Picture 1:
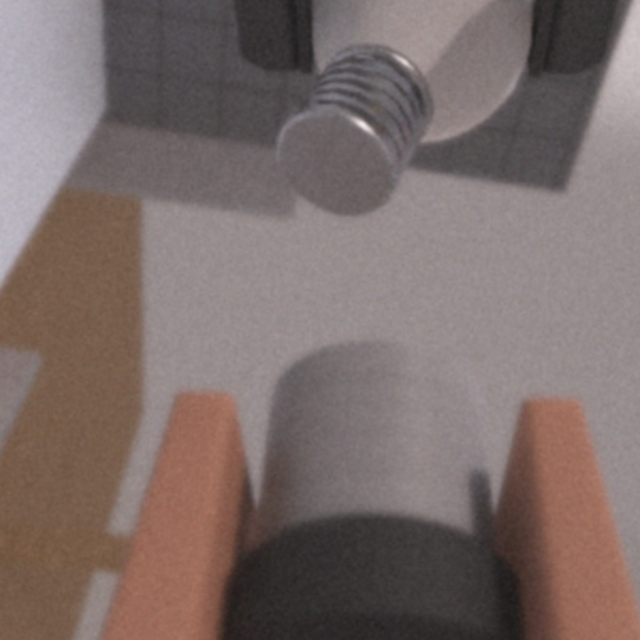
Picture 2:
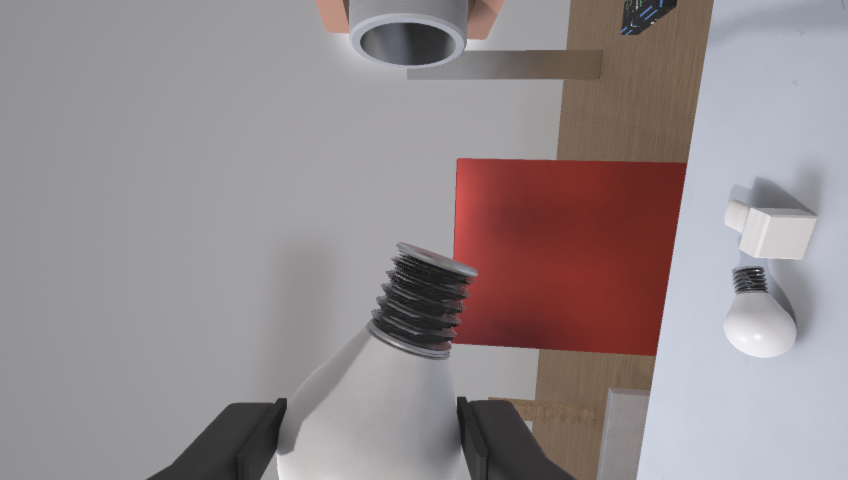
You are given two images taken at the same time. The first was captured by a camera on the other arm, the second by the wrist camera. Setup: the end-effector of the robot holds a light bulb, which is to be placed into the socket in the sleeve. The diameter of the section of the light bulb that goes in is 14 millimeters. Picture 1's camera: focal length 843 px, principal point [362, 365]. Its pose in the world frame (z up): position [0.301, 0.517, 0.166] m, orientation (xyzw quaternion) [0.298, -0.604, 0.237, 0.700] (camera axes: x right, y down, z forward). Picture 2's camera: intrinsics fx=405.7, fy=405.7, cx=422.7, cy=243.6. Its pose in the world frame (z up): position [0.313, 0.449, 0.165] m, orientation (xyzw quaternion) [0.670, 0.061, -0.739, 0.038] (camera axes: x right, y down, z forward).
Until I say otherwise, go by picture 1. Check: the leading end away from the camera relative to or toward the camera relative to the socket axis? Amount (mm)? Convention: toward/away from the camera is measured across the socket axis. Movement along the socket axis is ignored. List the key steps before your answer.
Picture 1: leading end at [333, 168], socket at [377, 405]
Picture 2: leading end at [438, 255], socket at [408, 46]
Let g be the gap along the axis, d the offset away from picture 1's camera, and s the offset to the right in picture 1
s ≈ -5.2 mm
In picture 1 it looks 25.4 mm out along the axis: 0.81 g - 0.59 d - 0.03 s = 25.4
In picture 2 it looks 29.2 mm out along the axis: 0.92 g + 0.4 d + 0.01 s = 29.2
Solving: g = 31.6 mm, d = 0.5 mm
=> Away, 0.5 mm
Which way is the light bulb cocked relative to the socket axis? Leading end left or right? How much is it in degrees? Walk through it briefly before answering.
Leading end at [333, 168]
30 mm back along its center line: [418, 33]
If it were straight, that would be at [343, 23]
The difference has a component of 75.2 px right
At about 7.74 px/mm, that's 75.2 / 7.74 = 9.7 mm
Its rear end leans asin(9.7 / 30) = 19° that way, so its leading end points left
=> Left, 19 degrees
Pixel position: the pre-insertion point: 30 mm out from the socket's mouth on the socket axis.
[381, 176]
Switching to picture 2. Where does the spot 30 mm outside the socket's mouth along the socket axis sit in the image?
[405, 244]
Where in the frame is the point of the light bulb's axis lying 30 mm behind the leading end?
[373, 434]
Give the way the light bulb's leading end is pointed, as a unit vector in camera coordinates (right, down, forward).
[0.34, -0.94, -0.03]
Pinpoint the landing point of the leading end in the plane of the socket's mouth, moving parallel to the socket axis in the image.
[442, 48]
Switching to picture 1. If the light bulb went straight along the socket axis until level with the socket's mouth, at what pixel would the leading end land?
[315, 406]
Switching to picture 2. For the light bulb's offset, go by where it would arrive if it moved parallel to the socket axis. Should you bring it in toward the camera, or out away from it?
In toward the camera
